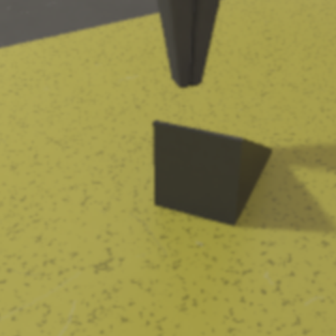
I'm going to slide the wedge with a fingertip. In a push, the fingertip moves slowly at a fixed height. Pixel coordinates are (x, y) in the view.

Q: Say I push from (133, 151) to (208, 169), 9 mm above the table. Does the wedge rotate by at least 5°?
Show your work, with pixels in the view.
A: In the view, it goes mostly right.
The center of mass is at (212, 161). Projected to the push's height, it's at (211, 169).
The push's line passes through the center of mass.
Pushing right, through the center of mass, slides it with almost no turn.
Answer: No
